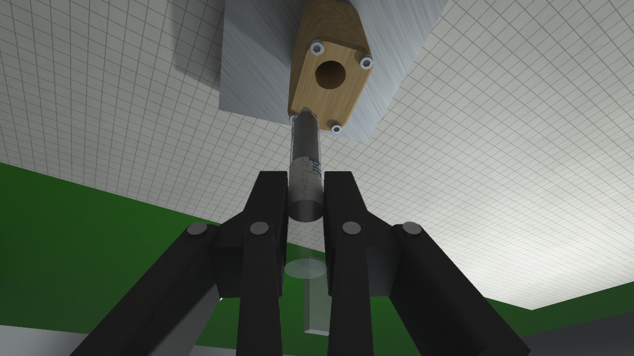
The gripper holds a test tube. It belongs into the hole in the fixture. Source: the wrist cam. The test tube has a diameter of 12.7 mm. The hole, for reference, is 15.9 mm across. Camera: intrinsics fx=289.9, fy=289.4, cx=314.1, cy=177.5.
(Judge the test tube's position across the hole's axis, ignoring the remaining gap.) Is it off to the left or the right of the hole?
left

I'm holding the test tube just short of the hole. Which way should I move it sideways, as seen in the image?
Right.

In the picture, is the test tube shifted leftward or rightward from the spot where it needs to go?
It's shifted leftward.

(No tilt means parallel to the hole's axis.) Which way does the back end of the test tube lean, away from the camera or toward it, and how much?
Toward the camera, 2.4 degrees.

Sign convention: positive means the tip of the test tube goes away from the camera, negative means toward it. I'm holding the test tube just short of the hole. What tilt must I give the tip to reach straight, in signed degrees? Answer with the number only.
-2.4

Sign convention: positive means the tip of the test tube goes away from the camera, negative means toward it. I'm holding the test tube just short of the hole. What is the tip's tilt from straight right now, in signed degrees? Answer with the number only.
2.4

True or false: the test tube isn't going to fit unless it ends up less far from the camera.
True

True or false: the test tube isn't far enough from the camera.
False
